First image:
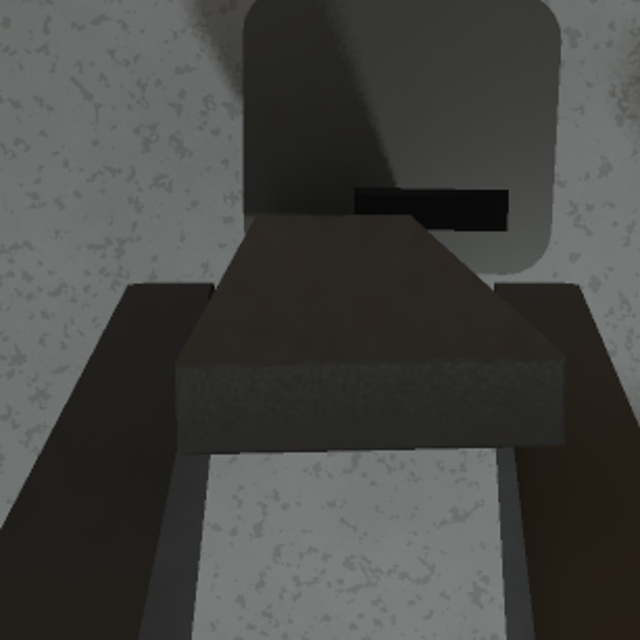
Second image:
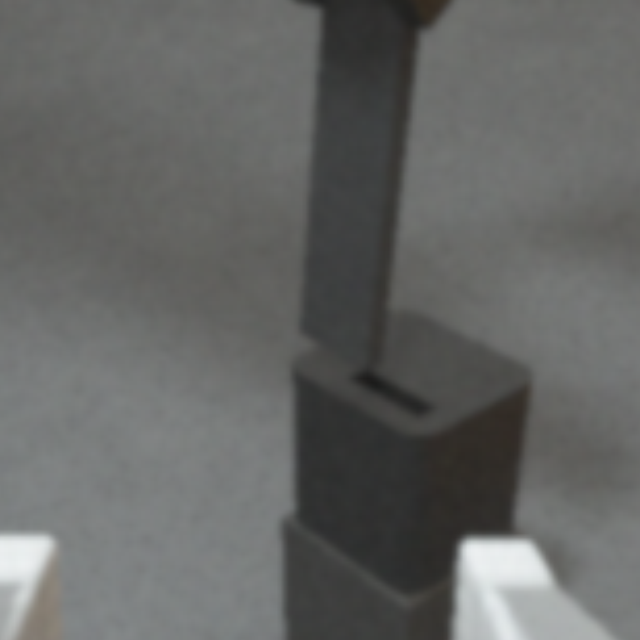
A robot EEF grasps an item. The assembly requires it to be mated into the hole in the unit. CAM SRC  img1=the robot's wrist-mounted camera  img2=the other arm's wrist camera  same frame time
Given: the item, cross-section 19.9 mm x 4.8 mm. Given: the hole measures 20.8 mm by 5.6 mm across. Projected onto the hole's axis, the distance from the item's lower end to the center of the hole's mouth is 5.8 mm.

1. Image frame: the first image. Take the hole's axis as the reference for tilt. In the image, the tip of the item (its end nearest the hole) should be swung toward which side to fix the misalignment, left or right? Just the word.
right
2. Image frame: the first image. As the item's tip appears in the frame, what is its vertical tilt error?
Tip tilted down
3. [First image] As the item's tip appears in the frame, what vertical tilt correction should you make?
Tip tilted up
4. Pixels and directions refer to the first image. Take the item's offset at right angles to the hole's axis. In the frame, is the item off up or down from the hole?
down
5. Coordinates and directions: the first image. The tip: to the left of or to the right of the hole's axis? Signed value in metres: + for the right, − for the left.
-0.0131
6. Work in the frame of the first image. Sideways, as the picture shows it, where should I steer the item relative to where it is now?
Further right
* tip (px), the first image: (333, 233)
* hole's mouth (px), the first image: (431, 209)
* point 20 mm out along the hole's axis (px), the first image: (442, 232)
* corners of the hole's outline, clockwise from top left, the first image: (354, 187), (509, 190), (507, 231), (353, 229)
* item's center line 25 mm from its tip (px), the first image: (338, 254)
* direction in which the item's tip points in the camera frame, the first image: [-0.07, -0.16, 0.98]
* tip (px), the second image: (339, 348)
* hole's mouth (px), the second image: (391, 392)
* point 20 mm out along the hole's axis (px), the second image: (395, 304)
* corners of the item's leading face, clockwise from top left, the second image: (299, 333), (315, 327), (381, 364), (365, 371)
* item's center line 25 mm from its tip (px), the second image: (350, 235)
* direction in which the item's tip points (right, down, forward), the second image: [-0.02, 0.80, 0.61]
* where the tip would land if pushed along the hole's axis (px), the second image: (339, 372)
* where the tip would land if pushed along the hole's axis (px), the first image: (333, 227)
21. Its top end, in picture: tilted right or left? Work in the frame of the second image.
right
